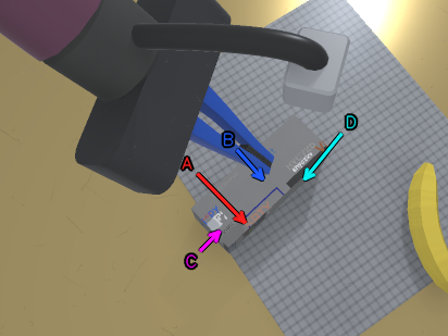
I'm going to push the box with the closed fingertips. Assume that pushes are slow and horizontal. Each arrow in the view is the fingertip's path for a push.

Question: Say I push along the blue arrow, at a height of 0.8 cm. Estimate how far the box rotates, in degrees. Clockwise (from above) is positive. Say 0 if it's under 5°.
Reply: 10
